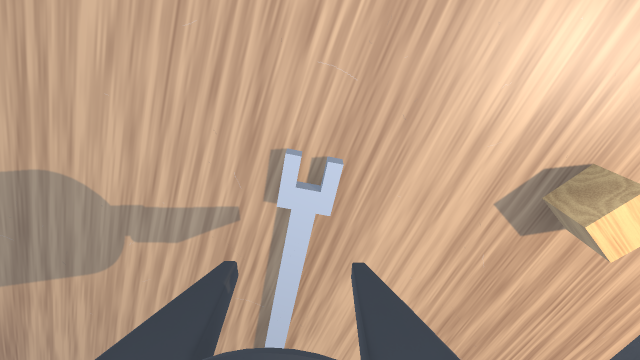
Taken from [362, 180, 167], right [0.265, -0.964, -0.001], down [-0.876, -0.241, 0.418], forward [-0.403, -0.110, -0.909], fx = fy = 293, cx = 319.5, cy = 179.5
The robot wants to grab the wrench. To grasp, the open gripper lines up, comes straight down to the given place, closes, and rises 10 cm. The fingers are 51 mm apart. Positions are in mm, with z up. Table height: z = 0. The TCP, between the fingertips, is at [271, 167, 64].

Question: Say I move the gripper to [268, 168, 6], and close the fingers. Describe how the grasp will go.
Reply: It's held firmly, and lifts cleanly.

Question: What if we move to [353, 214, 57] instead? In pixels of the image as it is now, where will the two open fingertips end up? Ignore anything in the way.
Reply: [140, 42] and [291, 45]

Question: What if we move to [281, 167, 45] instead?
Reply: [250, 225] and [354, 227]
